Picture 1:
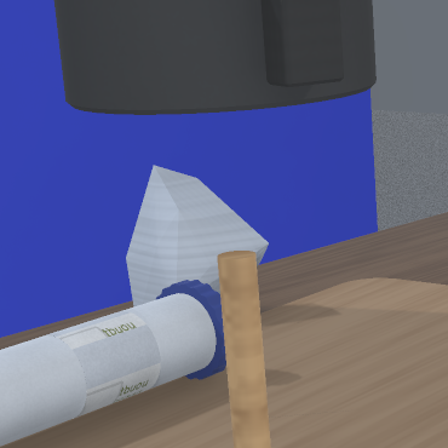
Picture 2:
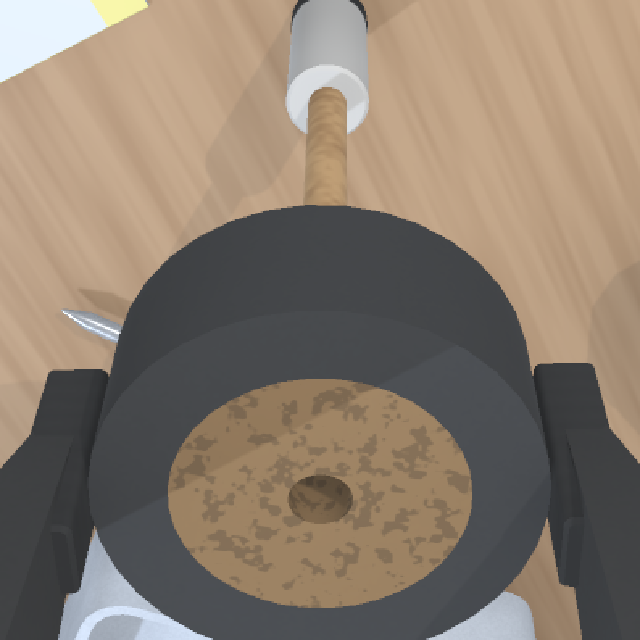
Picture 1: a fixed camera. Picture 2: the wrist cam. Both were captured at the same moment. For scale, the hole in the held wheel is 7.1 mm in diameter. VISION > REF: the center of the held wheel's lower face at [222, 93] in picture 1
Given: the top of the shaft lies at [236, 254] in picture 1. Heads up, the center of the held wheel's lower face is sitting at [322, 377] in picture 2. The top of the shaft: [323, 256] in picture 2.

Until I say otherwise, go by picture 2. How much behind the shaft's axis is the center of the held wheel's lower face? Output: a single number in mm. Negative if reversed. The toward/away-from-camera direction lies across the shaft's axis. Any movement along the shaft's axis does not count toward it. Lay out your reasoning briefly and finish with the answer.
Picture 2: leading end at [322, 377], shaft at [323, 256]
Picture 1: leading end at [222, 93], shaft at [236, 254]
Let g be the gap along the axis, d the offset away from picture 2's camera, and s the offset to the right in picture 2
s ≈ 0.2 mm
In picture 2 it looks 14.6 mm out along the axis: 0.54 g + 0.84 d = 14.6
In picture 1 it looks 26.0 mm out along the axis: 0.98 g - 0.08 d - 0.2 s = 26.0
Solving: g = 26.6 mm, d = 0.3 mm
Answer: 0.3
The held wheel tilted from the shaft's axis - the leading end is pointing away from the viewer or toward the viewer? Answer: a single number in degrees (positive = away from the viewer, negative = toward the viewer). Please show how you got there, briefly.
If it were straight, the held wheel would be seen about 38° from end-on
It's seen about 38° from end-on
Its rear end leans 38 - 38 = 0°
Answer: 0
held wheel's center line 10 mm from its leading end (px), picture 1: [217, 30]
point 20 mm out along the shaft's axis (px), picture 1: [226, 135]
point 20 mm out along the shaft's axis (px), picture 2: [321, 343]
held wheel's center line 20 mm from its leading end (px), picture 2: [320, 492]
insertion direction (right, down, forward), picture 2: [-0.01, -0.50, 0.87]
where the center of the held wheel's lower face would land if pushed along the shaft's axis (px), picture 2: [325, 257]
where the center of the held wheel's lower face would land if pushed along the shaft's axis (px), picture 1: [236, 255]
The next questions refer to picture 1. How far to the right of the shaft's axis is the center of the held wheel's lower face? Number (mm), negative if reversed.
0.0
